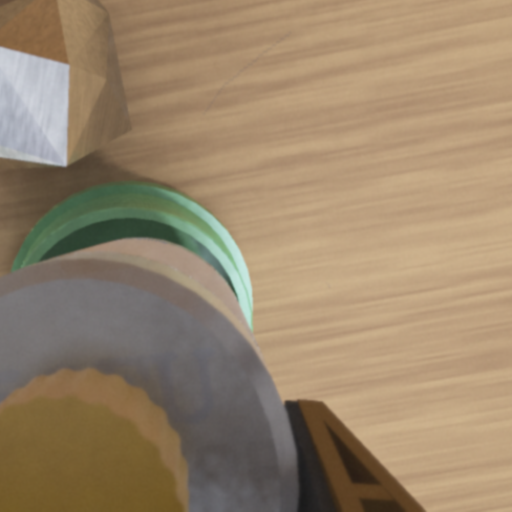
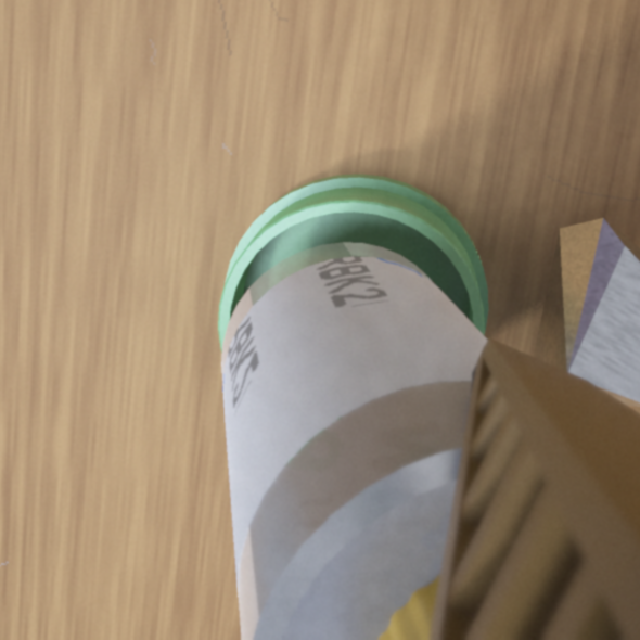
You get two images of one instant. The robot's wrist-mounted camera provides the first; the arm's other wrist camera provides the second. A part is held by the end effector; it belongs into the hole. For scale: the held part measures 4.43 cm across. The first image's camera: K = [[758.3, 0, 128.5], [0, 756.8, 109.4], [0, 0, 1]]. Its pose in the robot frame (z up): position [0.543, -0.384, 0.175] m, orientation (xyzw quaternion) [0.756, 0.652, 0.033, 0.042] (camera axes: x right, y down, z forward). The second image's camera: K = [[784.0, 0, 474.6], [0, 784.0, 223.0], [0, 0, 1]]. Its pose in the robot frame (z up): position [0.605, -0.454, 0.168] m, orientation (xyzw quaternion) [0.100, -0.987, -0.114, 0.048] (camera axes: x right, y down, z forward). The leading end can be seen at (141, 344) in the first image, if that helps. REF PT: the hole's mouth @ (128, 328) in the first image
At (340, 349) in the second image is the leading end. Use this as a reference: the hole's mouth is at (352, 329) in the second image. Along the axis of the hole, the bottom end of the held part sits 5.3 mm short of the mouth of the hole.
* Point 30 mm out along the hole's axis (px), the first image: (127, 395)
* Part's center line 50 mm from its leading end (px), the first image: (114, 403)
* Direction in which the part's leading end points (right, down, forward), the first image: [0.09, 0.14, 0.99]
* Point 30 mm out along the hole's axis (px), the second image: (338, 396)
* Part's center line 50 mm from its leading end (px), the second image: (401, 485)
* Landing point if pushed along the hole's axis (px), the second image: (342, 339)
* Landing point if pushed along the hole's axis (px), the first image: (140, 334)

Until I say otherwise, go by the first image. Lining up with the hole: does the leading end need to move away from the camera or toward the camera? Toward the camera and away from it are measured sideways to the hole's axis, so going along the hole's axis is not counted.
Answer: Toward

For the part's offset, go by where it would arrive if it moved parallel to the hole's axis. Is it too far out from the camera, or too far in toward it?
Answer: Too far out from the camera, 1.3 mm.

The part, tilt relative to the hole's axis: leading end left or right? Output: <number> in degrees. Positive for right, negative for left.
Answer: 5

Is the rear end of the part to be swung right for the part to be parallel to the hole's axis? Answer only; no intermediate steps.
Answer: Yes

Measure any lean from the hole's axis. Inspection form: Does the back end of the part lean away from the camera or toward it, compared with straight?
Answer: The back end leans 14° toward the camera.

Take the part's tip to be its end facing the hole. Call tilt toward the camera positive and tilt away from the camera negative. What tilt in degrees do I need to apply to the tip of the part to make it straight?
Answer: +14°

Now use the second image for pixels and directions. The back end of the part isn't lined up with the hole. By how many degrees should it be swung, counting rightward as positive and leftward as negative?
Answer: -14°

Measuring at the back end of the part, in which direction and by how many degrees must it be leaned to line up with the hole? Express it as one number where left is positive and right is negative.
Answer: +14°
